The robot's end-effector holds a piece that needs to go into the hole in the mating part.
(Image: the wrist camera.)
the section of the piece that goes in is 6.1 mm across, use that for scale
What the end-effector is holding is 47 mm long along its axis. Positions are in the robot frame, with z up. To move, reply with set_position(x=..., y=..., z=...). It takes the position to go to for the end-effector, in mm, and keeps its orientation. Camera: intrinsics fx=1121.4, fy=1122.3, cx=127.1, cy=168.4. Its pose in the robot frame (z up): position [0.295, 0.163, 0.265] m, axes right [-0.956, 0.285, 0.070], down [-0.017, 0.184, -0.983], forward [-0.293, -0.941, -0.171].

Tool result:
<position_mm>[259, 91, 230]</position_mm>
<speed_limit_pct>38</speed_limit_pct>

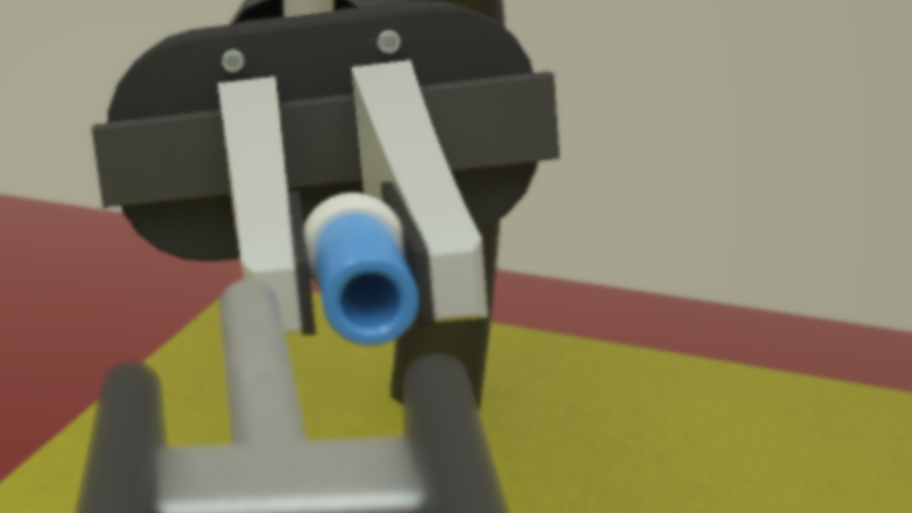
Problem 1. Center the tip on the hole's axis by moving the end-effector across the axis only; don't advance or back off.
set_position(x=246, y=96, z=228)
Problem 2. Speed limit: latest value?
38%
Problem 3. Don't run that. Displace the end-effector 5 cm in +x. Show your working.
Now at [259, 91, 230]
Move by [50, 0, 0]
x: 259 + 50 = 309
y: 91 + 0 = 91
z: 230 + 0 = 230
Answer: set_position(x=309, y=91, z=230)
